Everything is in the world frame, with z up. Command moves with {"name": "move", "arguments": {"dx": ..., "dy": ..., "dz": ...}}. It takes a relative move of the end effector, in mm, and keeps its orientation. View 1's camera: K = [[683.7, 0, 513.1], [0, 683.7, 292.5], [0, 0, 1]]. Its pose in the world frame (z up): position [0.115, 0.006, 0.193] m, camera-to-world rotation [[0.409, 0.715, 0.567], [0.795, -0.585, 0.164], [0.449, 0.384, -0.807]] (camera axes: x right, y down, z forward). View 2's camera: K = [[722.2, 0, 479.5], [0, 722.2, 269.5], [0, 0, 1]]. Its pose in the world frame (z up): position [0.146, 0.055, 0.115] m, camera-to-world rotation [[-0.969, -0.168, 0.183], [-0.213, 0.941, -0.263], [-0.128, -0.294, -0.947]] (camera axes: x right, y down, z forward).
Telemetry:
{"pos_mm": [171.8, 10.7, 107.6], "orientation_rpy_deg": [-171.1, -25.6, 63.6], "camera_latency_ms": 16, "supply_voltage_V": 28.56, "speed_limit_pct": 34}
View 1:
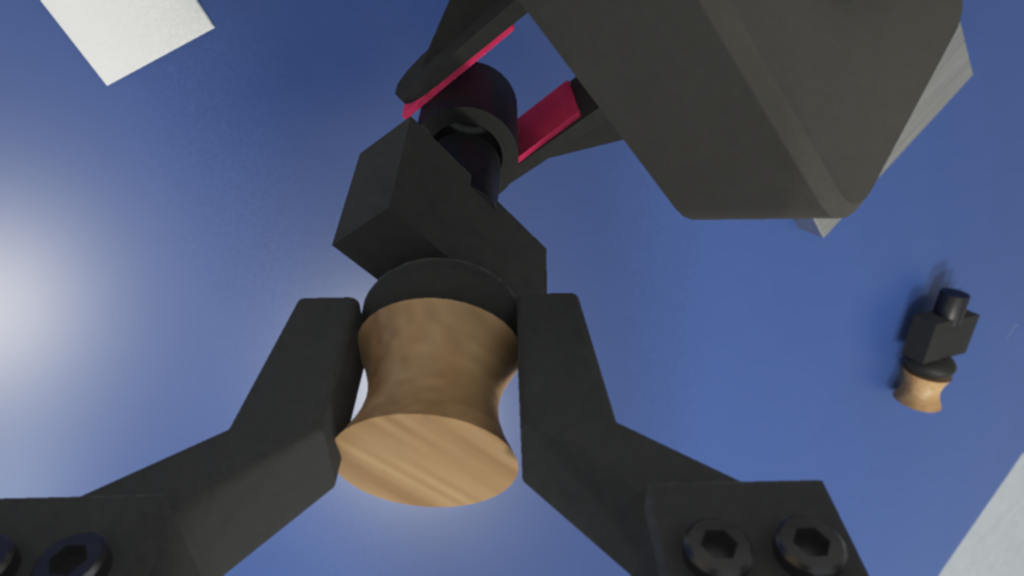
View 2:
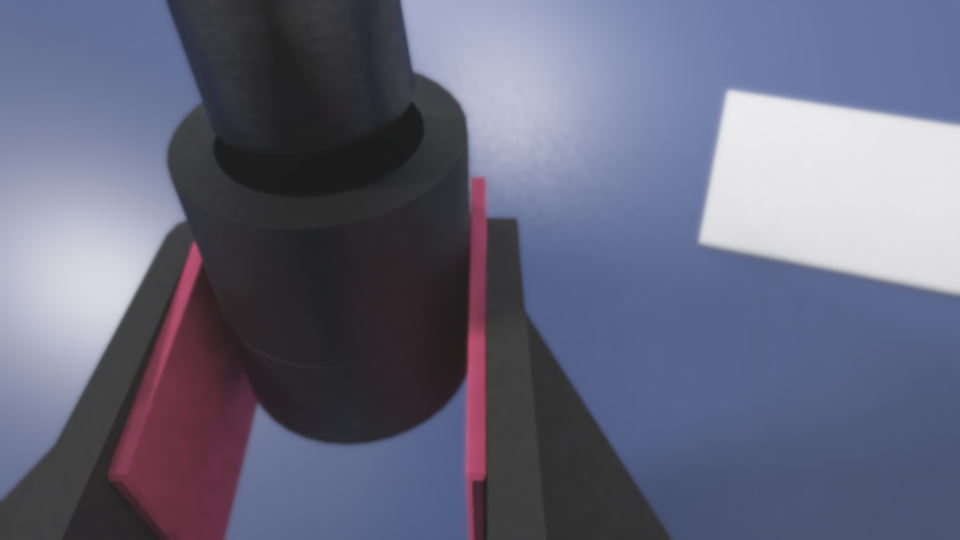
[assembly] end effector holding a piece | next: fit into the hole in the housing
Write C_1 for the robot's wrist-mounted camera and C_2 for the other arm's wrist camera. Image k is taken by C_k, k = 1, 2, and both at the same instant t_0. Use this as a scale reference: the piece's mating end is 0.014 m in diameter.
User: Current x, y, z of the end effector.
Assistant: [171.8, 10.7, 107.6]
